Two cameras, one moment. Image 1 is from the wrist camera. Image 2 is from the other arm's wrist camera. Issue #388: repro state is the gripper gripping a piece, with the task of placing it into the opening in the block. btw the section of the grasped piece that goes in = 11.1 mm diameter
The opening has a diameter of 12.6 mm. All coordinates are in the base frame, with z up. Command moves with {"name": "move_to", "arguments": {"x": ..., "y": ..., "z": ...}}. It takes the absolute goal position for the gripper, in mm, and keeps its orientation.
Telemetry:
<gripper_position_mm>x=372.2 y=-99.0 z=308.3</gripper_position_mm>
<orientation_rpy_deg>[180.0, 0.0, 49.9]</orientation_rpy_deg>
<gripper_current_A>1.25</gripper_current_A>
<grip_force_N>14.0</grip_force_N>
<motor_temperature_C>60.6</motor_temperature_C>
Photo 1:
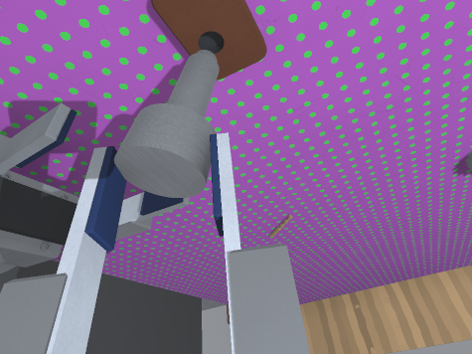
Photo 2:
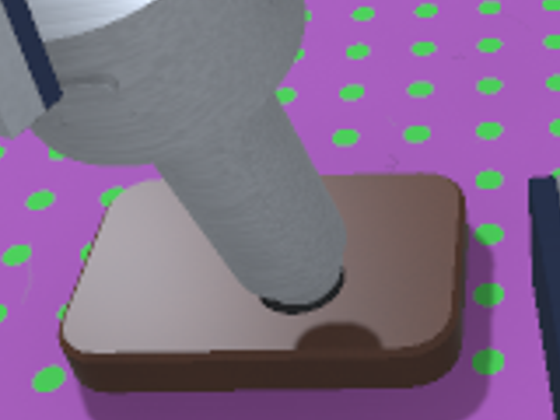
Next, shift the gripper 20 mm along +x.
{"name": "move_to", "arguments": {"x": 392.2, "y": -99.0, "z": 308.3}}
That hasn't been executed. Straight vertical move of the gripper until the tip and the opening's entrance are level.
{"name": "move_to", "arguments": {"x": 372.2, "y": -99.0, "z": 301.1}}
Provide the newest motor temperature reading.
60.6 C
